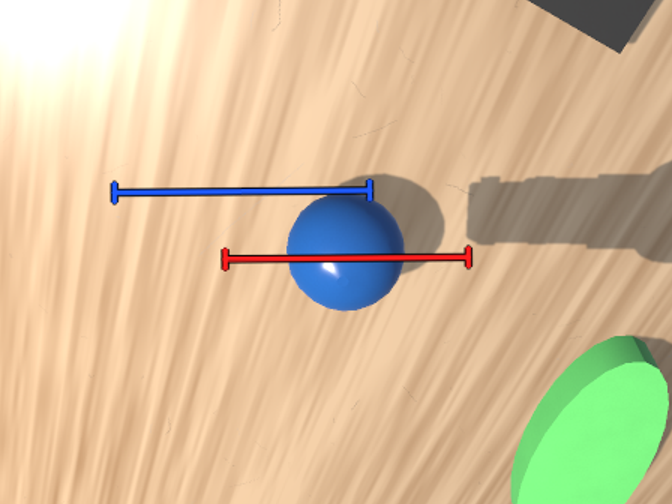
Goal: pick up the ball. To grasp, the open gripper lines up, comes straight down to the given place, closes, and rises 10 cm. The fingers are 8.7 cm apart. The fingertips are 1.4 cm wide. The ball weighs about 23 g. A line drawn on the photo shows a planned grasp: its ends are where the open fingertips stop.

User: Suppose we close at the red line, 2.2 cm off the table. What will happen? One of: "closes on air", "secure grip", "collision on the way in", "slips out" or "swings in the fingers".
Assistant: secure grip
